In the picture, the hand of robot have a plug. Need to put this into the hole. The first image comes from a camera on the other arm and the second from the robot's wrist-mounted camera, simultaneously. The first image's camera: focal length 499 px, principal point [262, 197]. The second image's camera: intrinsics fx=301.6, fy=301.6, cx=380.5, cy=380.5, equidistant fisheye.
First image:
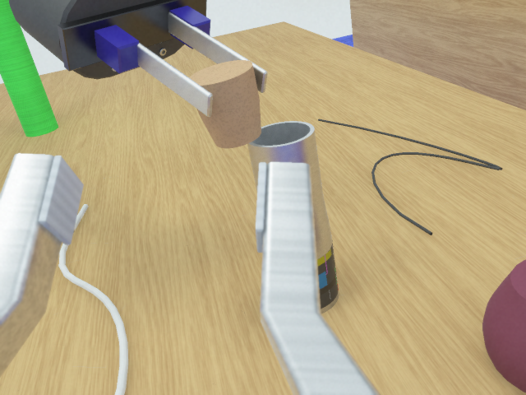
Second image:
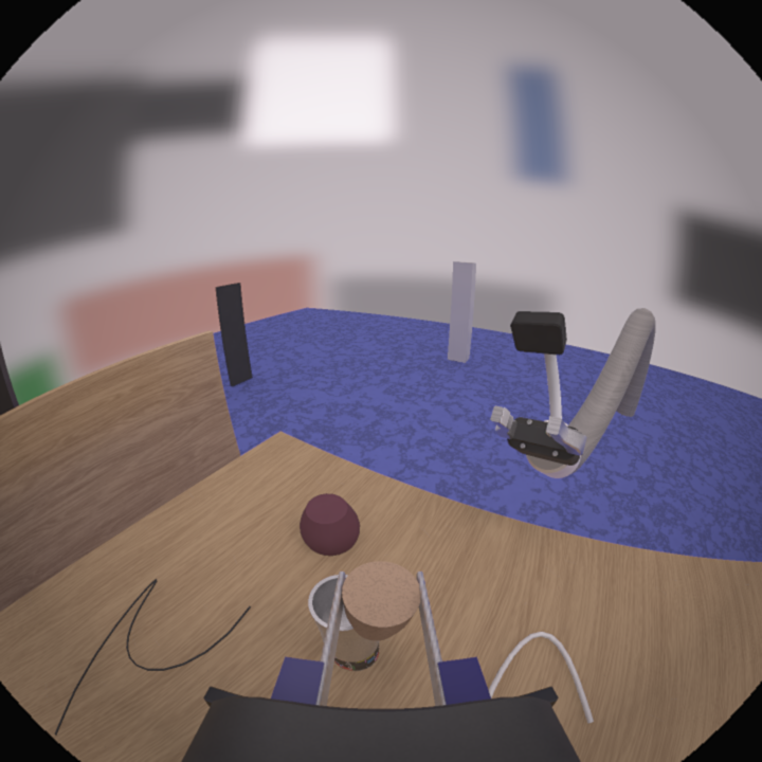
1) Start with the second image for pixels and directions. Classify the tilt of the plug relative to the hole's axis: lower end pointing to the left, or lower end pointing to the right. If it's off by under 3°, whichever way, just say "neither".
left

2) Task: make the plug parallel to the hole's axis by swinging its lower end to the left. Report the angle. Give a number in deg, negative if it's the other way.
-5

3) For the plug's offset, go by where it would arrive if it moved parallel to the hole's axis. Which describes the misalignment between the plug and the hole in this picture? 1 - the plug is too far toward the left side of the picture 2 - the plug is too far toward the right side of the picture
2

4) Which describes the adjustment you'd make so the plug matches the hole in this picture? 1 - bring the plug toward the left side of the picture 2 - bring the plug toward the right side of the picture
1

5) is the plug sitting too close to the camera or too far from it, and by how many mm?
too close to the camera, 15.7 mm

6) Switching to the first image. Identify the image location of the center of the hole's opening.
[280, 133]

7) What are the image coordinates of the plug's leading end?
[238, 137]

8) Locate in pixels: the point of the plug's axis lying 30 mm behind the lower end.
[222, 84]

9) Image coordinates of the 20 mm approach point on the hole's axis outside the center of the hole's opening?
[274, 98]

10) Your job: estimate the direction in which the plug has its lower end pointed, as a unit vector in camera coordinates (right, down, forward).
[0.23, 0.84, 0.50]

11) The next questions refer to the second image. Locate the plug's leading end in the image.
[375, 619]

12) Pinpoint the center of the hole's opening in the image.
[341, 601]

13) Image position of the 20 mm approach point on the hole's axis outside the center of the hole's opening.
[337, 586]

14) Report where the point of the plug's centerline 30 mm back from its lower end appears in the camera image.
[380, 598]

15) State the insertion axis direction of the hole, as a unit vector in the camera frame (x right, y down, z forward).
[0.00, 0.92, 0.40]

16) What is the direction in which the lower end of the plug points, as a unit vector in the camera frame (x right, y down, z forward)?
[-0.09, 0.91, 0.40]

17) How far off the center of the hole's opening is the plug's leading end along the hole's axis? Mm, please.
3.5 mm

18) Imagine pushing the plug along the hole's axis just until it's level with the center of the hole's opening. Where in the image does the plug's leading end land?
[375, 621]

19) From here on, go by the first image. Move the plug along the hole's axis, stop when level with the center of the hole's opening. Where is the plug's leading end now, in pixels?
[239, 143]
